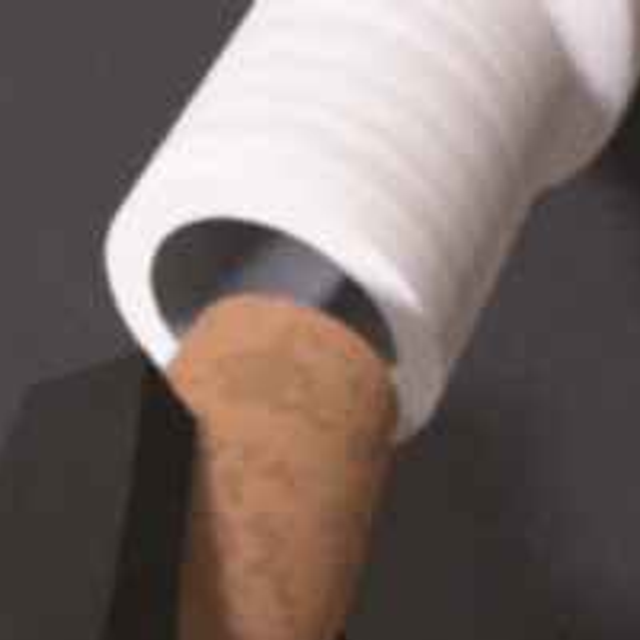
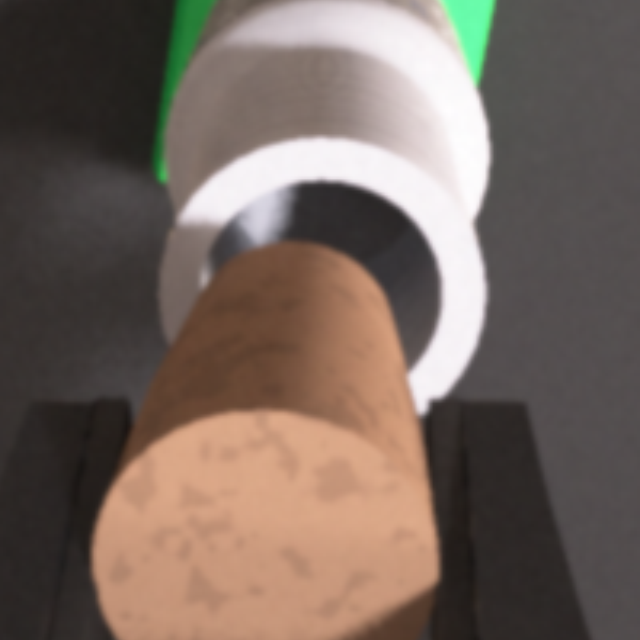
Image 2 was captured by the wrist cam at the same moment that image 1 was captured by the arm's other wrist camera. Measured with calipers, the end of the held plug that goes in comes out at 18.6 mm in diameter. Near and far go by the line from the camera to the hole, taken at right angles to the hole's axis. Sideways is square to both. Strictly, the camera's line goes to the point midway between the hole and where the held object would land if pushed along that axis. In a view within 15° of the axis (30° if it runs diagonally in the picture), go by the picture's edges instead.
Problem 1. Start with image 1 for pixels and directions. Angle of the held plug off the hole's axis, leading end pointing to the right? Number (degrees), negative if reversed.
-2
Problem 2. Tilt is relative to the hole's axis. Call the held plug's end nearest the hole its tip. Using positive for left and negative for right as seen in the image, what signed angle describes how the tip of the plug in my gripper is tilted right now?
2°
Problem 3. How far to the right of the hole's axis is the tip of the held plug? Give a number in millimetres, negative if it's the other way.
3.0
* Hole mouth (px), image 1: (273, 328)
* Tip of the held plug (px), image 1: (295, 380)
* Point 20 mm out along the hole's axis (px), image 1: (152, 545)
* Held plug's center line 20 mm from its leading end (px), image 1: (188, 608)
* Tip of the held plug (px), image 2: (292, 336)
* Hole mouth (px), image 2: (321, 295)
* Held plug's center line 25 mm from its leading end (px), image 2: (269, 532)
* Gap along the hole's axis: 2.9 mm
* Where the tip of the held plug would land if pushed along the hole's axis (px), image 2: (293, 320)
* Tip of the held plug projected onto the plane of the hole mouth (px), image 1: (310, 351)
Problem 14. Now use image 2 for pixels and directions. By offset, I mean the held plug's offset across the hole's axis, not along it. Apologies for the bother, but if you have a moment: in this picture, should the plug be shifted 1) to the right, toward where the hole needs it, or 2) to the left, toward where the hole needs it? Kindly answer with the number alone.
1
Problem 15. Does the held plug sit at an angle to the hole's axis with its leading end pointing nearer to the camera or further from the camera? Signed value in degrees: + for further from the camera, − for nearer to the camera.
-2
